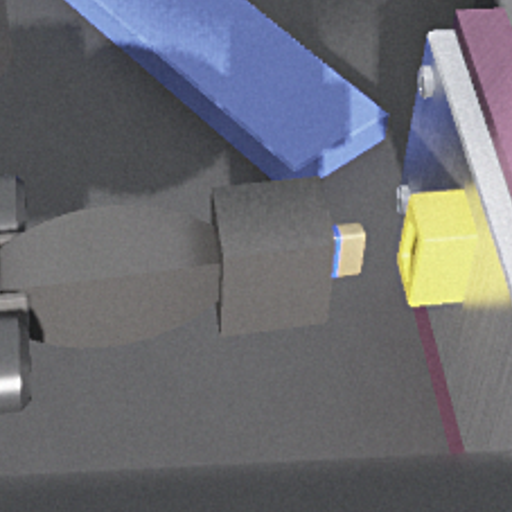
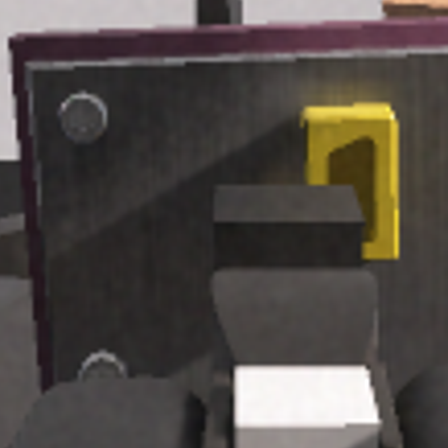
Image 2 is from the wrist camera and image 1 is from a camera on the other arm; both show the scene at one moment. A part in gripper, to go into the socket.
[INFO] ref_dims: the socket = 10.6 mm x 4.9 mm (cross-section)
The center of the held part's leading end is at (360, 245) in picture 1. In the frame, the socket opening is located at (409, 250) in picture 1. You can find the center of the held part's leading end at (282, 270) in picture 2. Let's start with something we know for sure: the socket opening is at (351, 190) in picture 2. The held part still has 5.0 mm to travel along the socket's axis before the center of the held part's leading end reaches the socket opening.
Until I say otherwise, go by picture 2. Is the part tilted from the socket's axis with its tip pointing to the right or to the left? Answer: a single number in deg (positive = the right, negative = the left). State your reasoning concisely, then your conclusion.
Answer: Tip at (282, 270)
30 mm back along its center line: (291, 361)
If it were straight, that would be at (283, 349)
The difference has a component of 8.2 px to the right
At about 12.48 px/mm, that's 8.2 / 12.48 = 0.7 mm
Its back end leans asin(0.7 / 30) = 1° that way, so its tip points to the left
=> -1
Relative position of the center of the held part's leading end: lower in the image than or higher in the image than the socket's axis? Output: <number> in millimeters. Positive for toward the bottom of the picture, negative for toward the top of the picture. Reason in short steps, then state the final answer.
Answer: Tip at (282, 270), socket at (351, 190)
Gap along the axis ≈ 5.0 mm
Pushed straight in, it lands at (282, 259)
Its miss has a component of 68.3 px toward the bottom of the picture
Scale that way ≈ 9.93 px/mm
Offset = 68.3 / 9.93 = 6.9 mm
=> +6.9
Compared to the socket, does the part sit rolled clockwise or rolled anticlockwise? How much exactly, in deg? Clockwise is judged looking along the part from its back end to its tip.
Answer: 3 degrees clockwise
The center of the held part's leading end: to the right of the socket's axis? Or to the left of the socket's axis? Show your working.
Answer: Tip at (282, 270), socket at (351, 190)
Gap along the axis ≈ 5.0 mm
Pushed straight in, it lands at (282, 259)
Its miss has a component of 69.9 px to the left
Scale that way ≈ 10.04 px/mm
Offset = 69.9 / 10.04 = 7.0 mm
=> left
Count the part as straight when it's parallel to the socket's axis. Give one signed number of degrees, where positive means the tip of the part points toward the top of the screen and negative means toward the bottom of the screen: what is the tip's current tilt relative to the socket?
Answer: 2
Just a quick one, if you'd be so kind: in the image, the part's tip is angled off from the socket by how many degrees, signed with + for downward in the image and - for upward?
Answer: -2°
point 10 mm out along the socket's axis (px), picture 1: (340, 256)
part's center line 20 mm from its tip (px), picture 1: (224, 262)
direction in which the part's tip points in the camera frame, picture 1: [0.95, -0.07, 0.29]
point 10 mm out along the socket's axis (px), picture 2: (356, 208)
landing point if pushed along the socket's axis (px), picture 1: (393, 242)
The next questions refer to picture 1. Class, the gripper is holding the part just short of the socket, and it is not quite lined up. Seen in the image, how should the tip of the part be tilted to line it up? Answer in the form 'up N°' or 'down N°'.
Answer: down 2°
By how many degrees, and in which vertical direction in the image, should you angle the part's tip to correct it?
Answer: 2° down
